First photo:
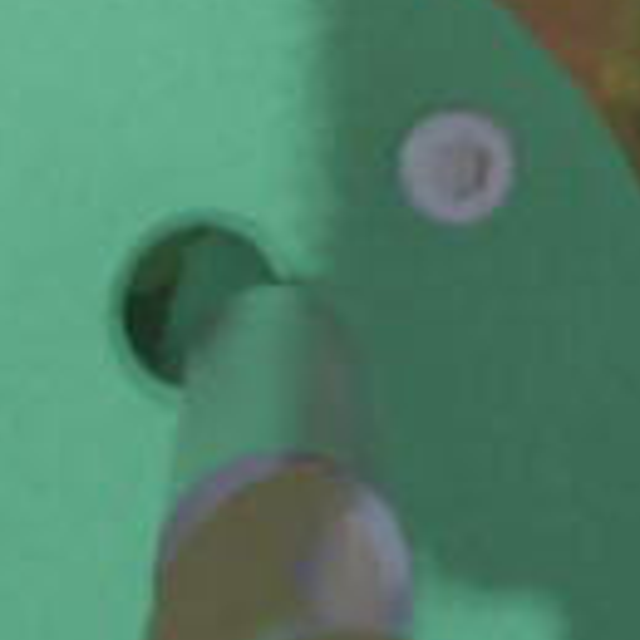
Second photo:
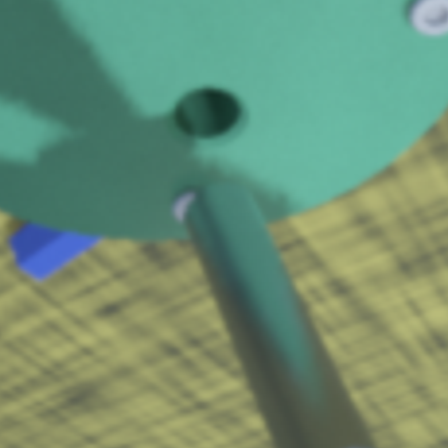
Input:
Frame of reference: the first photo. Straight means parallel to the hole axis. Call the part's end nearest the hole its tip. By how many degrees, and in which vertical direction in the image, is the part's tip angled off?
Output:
5° down
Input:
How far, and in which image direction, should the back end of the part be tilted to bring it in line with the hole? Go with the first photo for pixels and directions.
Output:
13° to the right
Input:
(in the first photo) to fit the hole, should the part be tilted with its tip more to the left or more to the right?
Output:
left
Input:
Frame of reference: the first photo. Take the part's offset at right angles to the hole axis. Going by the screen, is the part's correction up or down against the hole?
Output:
The correction is down on the screen.
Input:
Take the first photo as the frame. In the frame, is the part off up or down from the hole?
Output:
up
